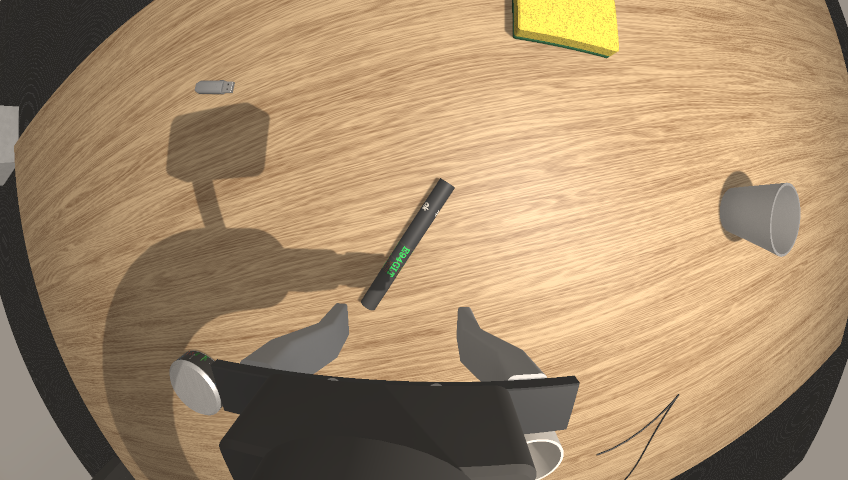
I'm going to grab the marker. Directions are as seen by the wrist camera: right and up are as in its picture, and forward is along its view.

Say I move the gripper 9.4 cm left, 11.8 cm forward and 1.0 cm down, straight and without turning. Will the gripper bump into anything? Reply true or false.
false

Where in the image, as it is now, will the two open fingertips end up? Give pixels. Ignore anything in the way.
(281, 297) and (340, 300)

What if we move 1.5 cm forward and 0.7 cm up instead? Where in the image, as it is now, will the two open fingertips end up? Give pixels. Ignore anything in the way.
(353, 303) and (454, 306)

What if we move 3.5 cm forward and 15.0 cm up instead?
(363, 88) and (450, 87)
